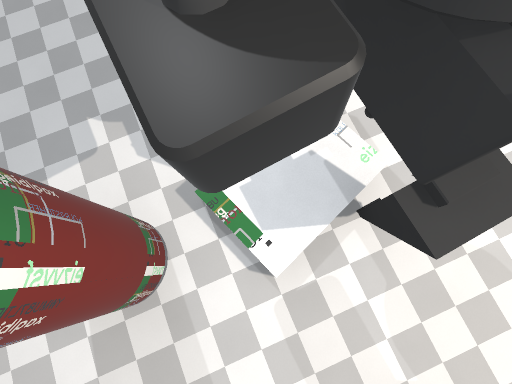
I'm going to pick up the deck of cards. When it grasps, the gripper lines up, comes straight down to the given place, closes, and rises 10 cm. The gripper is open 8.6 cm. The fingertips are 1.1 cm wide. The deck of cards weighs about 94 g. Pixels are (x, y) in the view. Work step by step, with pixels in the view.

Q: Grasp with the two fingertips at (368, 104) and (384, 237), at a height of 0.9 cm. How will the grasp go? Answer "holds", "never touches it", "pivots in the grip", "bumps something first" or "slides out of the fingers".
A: Way in: clear.
The fingers overlap it by 1.0 cm from their tips.
They meet a corner or a slope.
That's too steep for friction to hold.
Answer: slides out of the fingers
